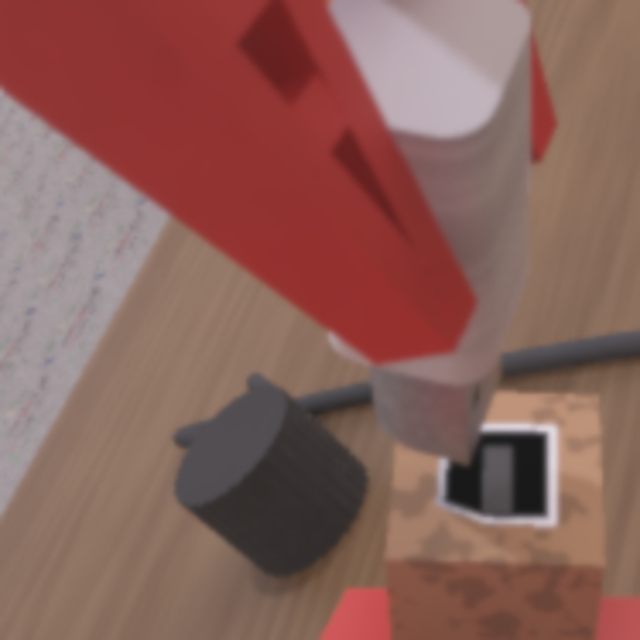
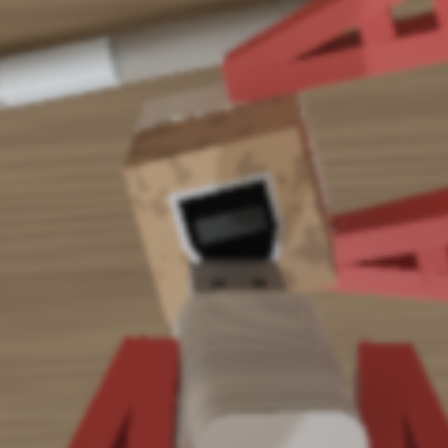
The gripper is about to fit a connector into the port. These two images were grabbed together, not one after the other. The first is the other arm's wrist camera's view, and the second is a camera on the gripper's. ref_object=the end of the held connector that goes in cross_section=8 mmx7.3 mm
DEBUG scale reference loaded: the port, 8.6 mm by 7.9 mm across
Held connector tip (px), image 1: [437, 410]
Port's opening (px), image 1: [497, 472]
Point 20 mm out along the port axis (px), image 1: [503, 279]
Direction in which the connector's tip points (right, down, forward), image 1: [0.02, 0.61, 0.79]
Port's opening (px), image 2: [231, 227]
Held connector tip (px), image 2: [232, 298]
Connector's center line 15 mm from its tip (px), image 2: [249, 369]
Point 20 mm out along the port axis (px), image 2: [223, 313]
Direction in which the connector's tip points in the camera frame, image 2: [-0.09, -0.24, 0.97]
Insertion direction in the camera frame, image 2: [0.04, -0.26, 0.97]
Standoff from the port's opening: 6 mm
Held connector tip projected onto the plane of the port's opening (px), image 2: [234, 274]
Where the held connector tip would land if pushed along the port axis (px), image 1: [438, 461]

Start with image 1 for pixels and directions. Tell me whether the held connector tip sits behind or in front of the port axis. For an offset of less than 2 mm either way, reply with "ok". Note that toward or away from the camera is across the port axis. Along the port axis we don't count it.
ok

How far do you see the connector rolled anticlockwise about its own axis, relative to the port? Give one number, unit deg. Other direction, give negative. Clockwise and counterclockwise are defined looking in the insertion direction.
-15

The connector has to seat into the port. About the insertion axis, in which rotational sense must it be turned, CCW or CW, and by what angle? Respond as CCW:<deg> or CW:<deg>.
CCW:15

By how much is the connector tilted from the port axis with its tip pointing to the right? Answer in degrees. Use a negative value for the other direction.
1

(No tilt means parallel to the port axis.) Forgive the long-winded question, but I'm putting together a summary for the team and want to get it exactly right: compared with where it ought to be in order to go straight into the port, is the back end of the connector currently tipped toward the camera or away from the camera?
Toward

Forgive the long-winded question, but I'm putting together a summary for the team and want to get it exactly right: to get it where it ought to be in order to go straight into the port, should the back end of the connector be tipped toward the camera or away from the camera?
Away

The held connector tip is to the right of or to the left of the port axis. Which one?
Left
